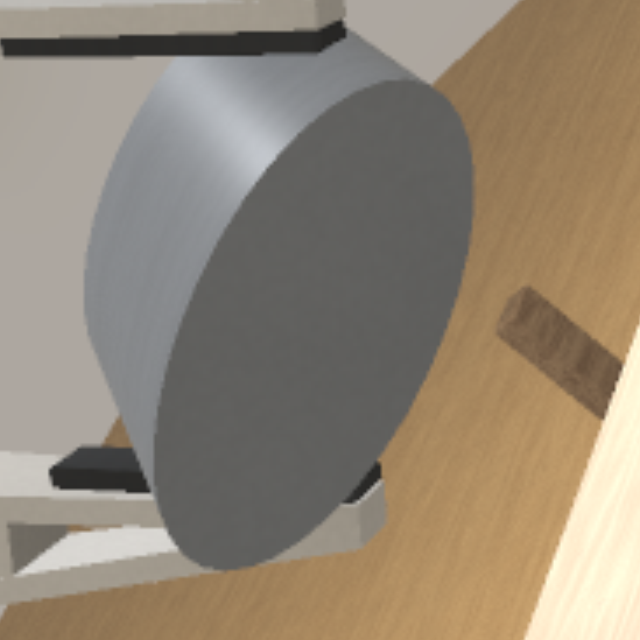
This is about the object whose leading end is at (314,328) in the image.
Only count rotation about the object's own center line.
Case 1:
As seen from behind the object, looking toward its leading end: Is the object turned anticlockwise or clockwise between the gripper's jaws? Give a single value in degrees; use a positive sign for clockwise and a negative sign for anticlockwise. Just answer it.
-30.1
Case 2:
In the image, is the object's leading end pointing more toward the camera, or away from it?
toward
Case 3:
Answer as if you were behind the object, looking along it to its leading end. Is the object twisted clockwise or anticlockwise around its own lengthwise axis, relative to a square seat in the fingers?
anticlockwise
